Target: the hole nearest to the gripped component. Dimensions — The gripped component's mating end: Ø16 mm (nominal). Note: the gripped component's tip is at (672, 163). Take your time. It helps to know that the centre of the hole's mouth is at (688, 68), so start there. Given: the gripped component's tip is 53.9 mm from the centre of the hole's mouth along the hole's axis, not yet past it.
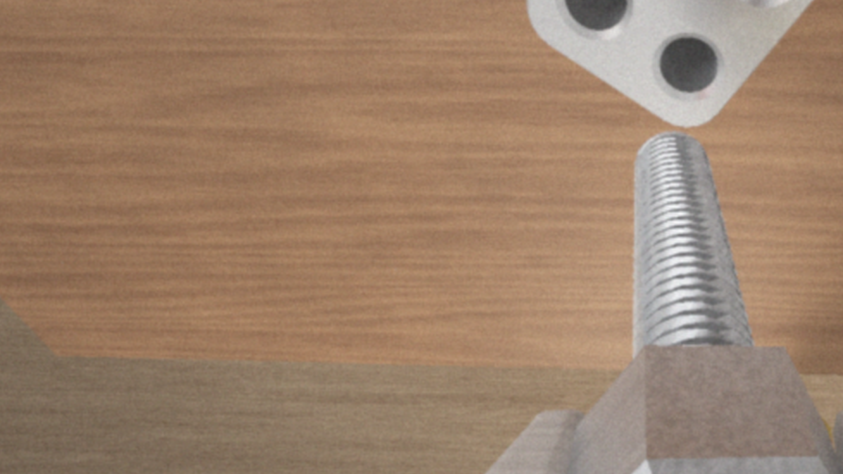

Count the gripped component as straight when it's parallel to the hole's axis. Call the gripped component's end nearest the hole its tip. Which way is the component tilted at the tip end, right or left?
Left
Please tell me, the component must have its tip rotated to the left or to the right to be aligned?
To the right.
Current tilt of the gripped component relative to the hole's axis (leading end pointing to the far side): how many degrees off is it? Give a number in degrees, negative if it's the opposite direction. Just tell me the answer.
+8
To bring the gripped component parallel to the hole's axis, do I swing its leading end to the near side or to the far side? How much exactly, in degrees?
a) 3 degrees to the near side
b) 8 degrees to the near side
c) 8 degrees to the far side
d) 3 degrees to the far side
b
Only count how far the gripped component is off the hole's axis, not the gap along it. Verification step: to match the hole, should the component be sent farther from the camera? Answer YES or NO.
YES
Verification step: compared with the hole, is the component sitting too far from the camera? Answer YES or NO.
NO
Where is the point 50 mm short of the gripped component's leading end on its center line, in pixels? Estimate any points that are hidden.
(689, 312)
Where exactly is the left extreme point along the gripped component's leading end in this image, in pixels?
(638, 160)
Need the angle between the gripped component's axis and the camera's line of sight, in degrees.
25 degrees
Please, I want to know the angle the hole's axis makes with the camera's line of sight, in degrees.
23 degrees
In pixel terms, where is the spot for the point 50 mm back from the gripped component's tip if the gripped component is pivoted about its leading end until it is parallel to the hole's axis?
(642, 344)
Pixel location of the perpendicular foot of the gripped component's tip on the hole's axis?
(672, 168)
